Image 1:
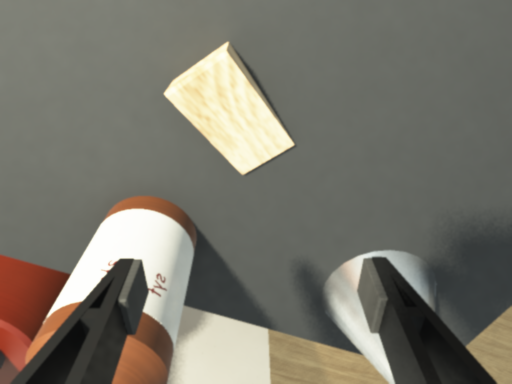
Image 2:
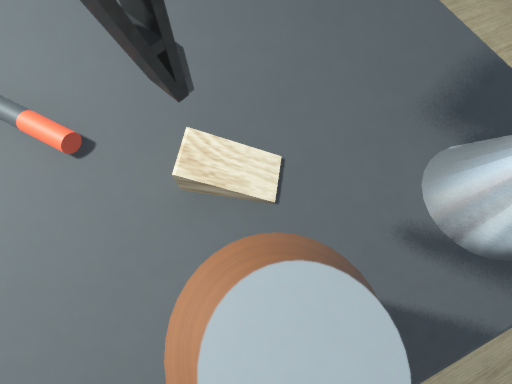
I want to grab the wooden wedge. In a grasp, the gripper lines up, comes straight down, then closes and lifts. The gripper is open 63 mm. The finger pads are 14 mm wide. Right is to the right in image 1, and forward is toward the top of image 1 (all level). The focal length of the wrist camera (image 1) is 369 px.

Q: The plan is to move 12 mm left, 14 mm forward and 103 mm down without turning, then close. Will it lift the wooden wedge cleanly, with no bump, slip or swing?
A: No.

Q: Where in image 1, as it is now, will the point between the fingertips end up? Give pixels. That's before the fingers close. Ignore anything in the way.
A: (228, 112)
